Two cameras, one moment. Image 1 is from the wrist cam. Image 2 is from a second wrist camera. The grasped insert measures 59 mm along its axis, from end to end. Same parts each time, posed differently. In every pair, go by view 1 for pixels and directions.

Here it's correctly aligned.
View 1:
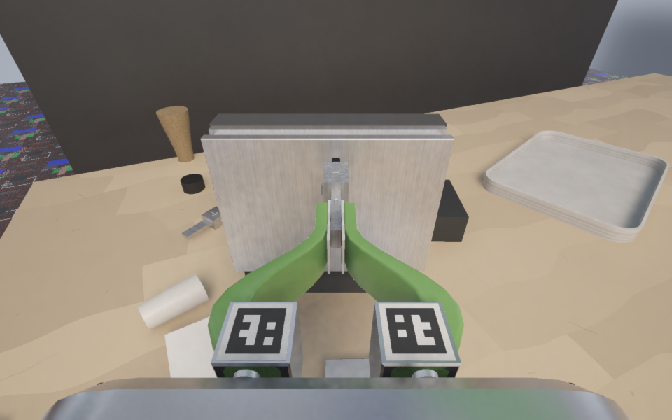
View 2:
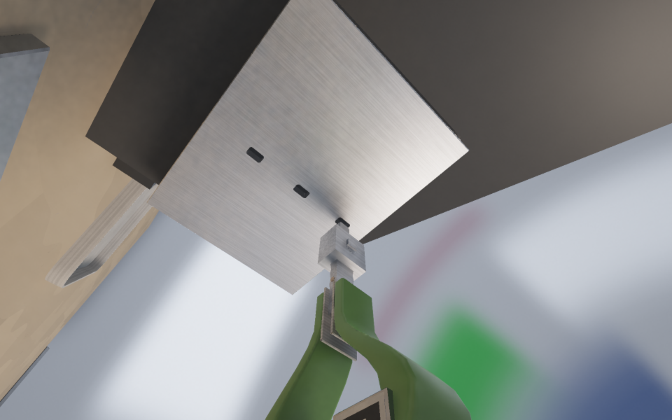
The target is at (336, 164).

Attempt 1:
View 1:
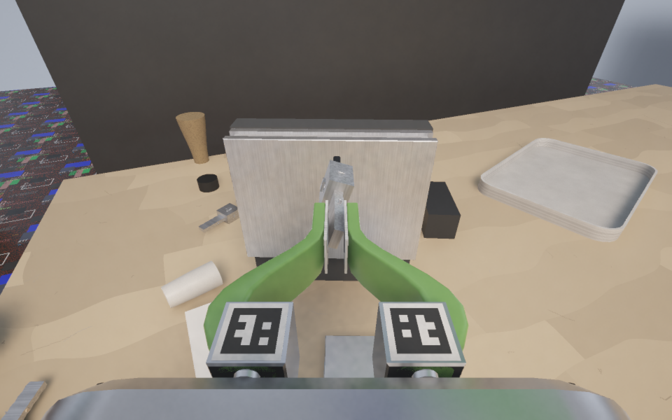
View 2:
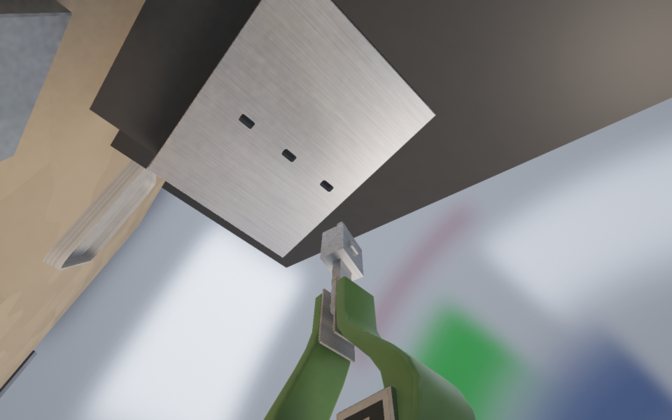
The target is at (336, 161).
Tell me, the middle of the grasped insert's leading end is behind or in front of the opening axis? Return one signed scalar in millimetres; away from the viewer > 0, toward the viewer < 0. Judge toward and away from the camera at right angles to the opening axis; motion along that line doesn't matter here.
-11.8
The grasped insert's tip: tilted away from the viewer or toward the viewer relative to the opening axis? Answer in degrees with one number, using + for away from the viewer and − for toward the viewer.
-1
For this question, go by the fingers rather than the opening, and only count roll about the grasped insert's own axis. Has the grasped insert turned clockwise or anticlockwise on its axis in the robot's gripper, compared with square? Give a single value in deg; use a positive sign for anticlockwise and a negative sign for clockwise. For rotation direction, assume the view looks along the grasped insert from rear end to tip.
-17
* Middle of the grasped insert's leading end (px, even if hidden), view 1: (335, 166)
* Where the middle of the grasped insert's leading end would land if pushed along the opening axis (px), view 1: (337, 144)

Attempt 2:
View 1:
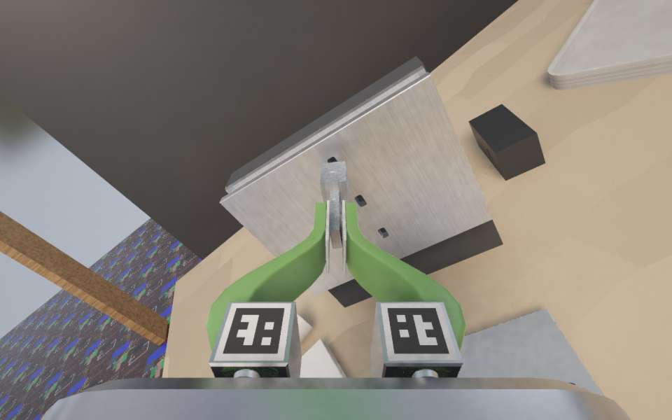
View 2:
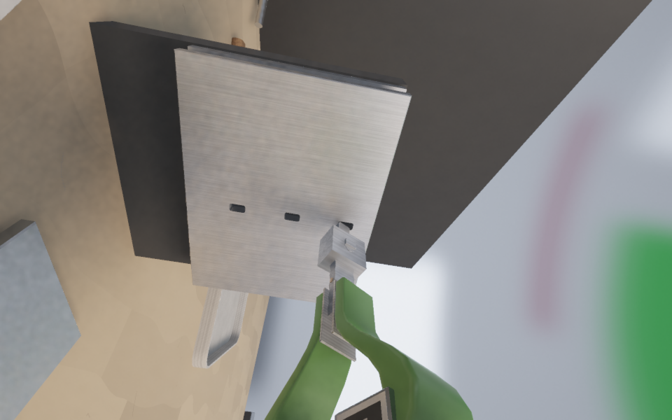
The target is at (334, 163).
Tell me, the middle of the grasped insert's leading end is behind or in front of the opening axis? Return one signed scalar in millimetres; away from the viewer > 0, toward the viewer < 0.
+1.2
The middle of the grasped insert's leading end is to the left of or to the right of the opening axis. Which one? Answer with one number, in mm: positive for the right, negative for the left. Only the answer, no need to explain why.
+0.9
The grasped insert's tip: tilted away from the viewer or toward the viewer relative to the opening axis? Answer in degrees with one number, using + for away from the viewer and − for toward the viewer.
0
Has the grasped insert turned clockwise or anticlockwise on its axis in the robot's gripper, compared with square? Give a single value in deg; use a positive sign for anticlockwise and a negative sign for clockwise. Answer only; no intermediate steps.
+8
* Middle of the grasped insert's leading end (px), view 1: (335, 166)
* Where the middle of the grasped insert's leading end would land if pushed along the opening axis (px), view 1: (335, 165)
